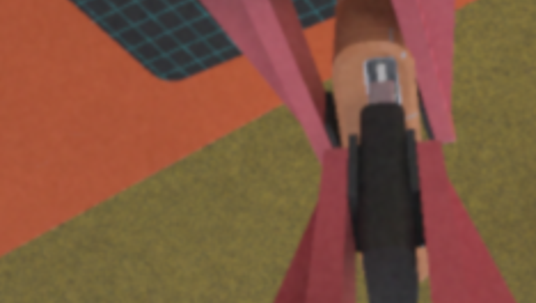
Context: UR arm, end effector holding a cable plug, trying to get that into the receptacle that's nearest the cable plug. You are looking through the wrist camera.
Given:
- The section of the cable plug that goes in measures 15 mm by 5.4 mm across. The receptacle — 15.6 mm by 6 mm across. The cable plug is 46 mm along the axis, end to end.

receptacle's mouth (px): (383, 90)
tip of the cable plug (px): (384, 110)
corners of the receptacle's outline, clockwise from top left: (365, 60), (394, 58), (400, 118), (372, 121)
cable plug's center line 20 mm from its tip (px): (386, 174)
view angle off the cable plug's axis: 35.6 degrees
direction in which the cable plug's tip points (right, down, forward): [0.01, -0.53, 0.85]
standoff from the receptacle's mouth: 7.5 mm
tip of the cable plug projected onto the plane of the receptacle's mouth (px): (383, 90)

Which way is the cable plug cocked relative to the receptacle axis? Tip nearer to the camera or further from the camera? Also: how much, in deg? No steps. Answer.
0.0 degrees
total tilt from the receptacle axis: 0.0 degrees
